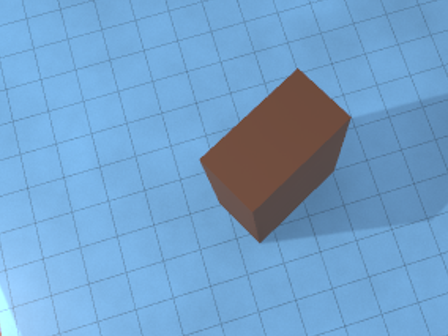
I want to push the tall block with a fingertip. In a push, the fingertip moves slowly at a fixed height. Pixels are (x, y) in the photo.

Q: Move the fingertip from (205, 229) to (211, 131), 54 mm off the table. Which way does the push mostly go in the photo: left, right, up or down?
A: up

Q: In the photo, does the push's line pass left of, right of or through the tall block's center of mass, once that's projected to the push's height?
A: Left of it

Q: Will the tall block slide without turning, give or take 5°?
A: No.
